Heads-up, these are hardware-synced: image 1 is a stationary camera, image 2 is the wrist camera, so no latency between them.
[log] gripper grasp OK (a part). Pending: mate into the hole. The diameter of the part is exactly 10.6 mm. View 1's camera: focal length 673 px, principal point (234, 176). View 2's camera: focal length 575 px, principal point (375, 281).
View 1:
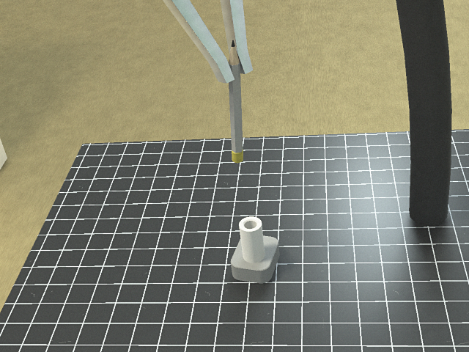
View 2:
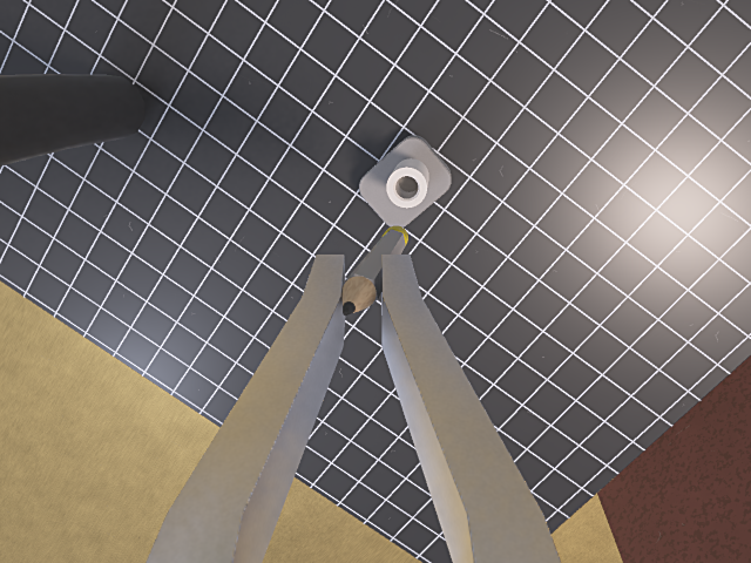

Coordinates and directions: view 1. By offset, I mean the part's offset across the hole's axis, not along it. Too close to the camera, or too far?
Too far.
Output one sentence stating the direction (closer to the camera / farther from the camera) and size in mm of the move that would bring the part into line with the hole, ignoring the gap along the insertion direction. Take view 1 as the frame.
Move it 9.0 mm closer to the camera.
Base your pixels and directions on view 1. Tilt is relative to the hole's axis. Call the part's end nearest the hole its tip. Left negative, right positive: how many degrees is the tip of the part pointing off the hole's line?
-4°
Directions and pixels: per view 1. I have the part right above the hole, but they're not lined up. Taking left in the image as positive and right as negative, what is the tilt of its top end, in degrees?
-4°
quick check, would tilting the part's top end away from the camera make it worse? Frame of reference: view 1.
no
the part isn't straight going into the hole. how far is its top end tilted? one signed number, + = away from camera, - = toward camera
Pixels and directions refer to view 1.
-5°
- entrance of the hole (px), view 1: (250, 224)
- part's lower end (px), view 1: (237, 160)
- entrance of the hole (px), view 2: (406, 187)
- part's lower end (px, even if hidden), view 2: (396, 237)
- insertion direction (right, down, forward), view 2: [0.11, -0.32, 0.94]
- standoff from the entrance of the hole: 70.9 mm
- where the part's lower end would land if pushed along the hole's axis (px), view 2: (406, 206)
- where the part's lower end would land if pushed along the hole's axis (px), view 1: (244, 218)
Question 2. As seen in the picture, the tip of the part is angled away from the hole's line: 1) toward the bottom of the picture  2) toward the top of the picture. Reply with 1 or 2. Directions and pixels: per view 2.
1
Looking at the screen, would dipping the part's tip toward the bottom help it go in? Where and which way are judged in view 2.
No
